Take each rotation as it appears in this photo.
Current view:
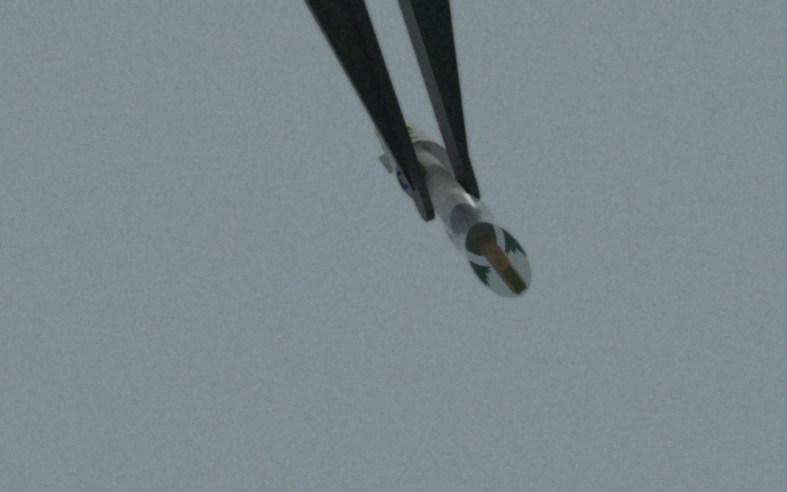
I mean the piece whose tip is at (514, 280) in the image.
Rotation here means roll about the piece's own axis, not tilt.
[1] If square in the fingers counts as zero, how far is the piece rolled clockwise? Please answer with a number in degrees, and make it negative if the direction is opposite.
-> -19

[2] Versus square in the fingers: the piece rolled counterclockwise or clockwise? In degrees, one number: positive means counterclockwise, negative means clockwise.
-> +19

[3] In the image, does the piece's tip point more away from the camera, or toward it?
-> Toward
